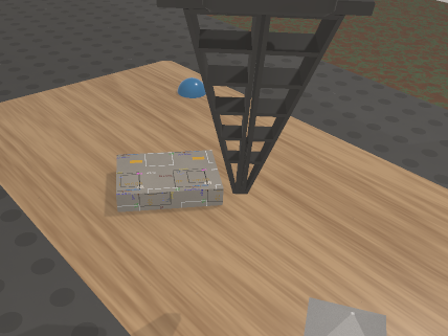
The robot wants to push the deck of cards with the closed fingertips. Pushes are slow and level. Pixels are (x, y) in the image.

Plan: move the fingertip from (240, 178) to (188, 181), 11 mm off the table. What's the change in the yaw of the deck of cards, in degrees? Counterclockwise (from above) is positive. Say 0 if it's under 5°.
-12
